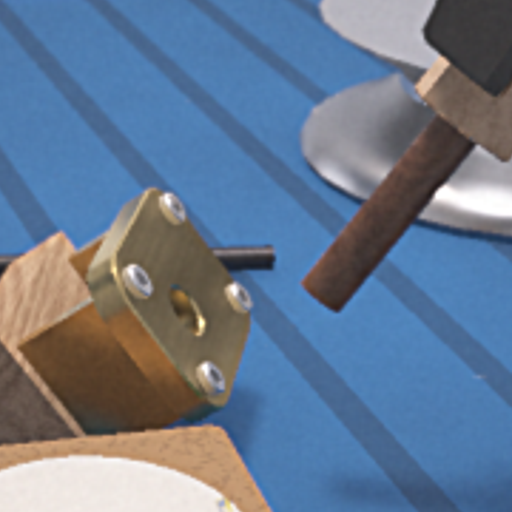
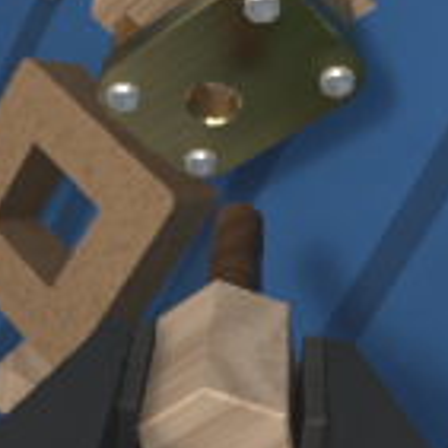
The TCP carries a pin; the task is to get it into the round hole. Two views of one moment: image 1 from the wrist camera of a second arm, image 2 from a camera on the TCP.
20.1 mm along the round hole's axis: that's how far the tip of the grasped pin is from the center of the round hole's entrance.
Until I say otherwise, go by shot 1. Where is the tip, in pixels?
(320, 297)
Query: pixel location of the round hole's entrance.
(186, 309)
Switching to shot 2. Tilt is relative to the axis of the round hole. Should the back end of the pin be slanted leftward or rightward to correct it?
It should be slanted rightward.
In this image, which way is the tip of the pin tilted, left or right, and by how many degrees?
Right, 2 degrees
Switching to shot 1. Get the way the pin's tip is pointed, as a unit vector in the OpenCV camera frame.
[-0.59, 0.76, 0.27]
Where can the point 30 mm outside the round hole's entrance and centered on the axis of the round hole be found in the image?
(341, 218)
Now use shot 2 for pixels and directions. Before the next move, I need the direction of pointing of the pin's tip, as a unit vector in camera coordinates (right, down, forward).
[0.08, -0.26, 0.96]
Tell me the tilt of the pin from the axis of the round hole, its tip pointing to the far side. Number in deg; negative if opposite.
22
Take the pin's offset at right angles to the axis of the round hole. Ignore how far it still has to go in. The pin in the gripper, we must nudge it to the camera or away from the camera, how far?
To the camera, 7.6 mm.
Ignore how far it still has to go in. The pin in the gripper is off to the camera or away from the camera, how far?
Away from the camera, 7.6 mm.
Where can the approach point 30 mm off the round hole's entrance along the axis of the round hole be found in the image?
(205, 239)
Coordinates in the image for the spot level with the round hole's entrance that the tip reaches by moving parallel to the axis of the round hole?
(241, 137)
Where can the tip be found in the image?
(239, 224)
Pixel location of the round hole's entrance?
(213, 103)
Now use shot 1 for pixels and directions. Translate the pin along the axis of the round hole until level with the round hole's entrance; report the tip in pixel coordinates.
(217, 355)
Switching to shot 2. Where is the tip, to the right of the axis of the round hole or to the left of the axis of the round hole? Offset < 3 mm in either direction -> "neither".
Right
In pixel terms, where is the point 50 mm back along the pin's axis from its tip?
(221, 415)
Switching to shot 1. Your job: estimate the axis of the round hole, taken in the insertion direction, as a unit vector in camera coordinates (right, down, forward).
[-0.78, 0.46, 0.41]
